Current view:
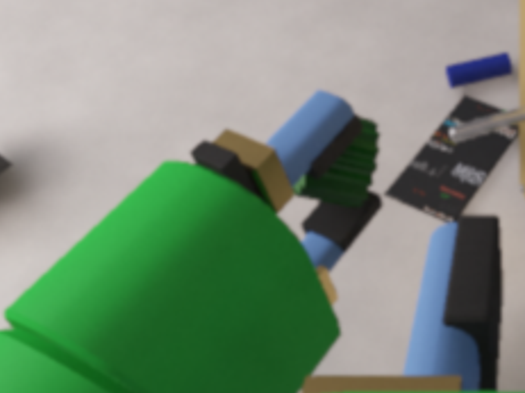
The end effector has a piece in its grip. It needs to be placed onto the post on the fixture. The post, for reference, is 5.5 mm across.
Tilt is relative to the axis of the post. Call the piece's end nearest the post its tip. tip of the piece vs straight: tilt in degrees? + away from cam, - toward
+14°

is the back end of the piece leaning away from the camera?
no

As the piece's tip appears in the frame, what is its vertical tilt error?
Tip tilted down

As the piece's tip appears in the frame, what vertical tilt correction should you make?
Tip tilted up

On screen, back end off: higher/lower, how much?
Higher, 29°
